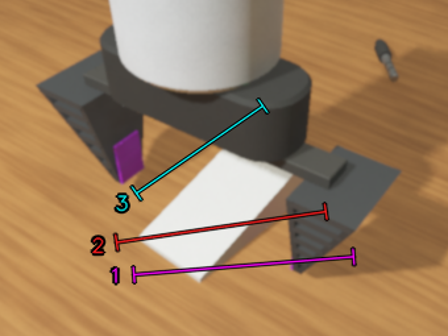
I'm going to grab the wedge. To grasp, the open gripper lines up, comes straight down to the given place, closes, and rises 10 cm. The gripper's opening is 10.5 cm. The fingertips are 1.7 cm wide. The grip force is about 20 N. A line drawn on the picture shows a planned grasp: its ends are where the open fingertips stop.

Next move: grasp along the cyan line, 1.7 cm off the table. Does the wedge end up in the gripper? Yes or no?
No
